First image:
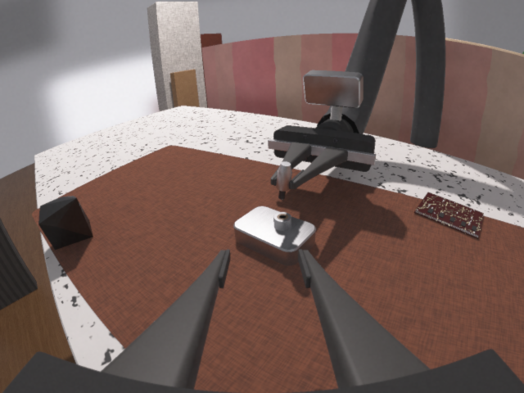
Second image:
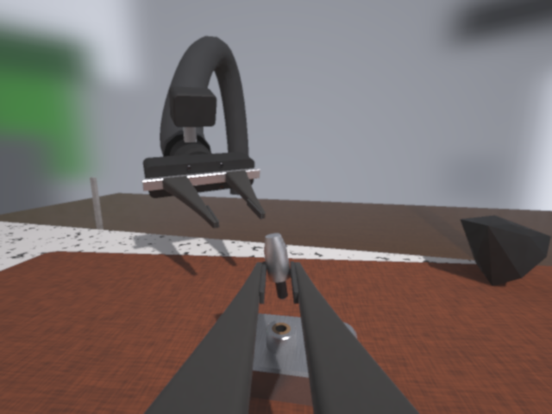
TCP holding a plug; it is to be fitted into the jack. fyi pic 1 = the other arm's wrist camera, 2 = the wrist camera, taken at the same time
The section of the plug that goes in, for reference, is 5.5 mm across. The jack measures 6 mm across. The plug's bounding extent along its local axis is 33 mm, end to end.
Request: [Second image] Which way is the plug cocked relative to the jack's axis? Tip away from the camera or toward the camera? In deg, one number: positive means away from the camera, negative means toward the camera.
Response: -1.7
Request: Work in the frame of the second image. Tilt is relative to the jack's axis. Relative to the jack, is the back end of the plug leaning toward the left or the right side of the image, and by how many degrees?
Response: Toward the left side, 8.8 degrees
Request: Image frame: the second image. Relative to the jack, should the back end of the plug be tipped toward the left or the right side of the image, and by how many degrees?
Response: Toward the right side, 8.8 degrees
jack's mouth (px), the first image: (282, 216)
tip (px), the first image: (281, 198)
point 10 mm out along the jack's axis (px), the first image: (282, 206)
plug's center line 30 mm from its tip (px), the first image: (285, 166)
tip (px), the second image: (283, 297)
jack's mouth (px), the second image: (281, 328)
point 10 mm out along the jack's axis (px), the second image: (281, 311)
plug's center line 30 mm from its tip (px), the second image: (273, 240)
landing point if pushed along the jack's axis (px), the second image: (282, 329)
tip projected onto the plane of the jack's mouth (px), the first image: (281, 216)
